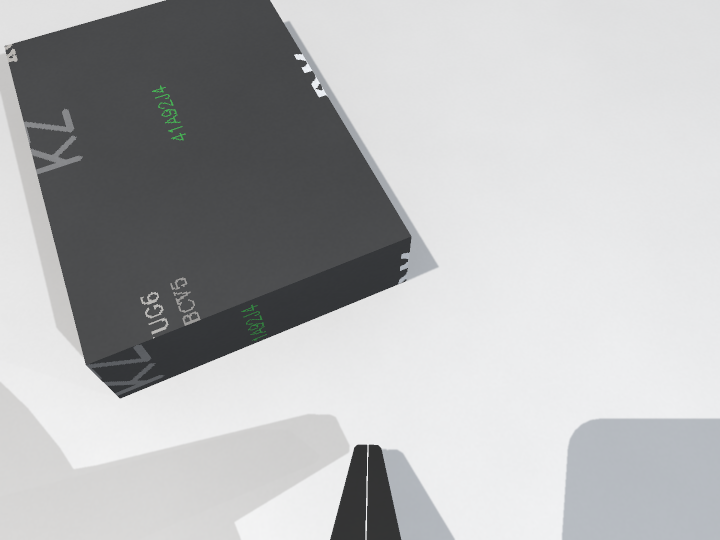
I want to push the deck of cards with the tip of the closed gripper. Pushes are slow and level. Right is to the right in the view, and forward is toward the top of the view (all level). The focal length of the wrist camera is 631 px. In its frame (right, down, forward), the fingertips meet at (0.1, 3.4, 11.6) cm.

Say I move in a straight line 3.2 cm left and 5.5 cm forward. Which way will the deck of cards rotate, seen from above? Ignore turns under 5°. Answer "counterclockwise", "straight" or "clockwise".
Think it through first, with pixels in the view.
The push goes from (367, 455) to (225, 212).
In the view, it goes mostly up.
The center of mass is at (196, 158).
The push's line passes through the center of mass.
Pushing up, through the center of mass, slides it with almost no turn.
Answer: straight

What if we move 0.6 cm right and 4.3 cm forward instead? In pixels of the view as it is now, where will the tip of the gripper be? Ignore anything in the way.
(394, 254)

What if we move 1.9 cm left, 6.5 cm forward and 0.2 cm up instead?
(286, 169)
